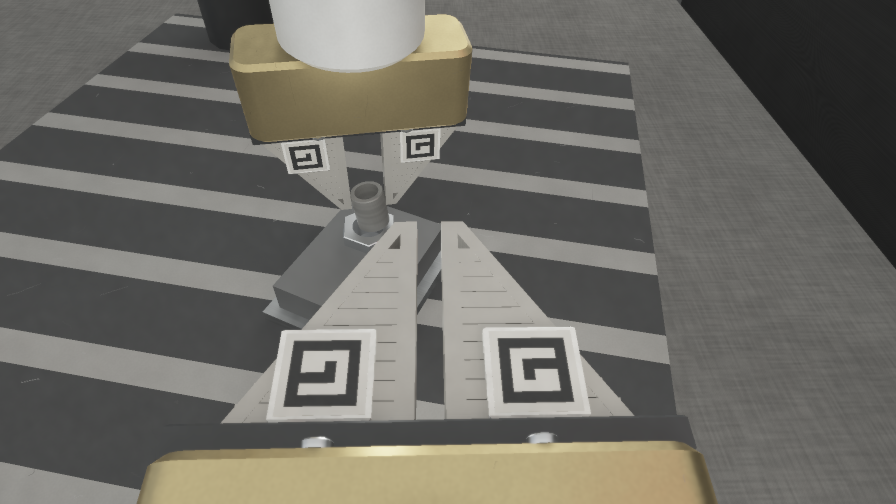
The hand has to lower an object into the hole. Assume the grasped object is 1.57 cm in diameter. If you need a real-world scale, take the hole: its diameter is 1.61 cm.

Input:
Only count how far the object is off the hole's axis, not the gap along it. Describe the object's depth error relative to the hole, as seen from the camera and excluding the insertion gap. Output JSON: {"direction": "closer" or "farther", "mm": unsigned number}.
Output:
{"direction": "farther", "mm": 2}
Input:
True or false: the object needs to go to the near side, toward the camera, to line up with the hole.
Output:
True
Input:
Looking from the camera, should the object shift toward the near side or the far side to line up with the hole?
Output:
Near side
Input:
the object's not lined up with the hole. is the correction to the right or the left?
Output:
to the left
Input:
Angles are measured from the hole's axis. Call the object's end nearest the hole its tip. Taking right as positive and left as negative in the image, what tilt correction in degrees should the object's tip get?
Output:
-6.4°
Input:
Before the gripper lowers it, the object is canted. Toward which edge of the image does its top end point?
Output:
Left
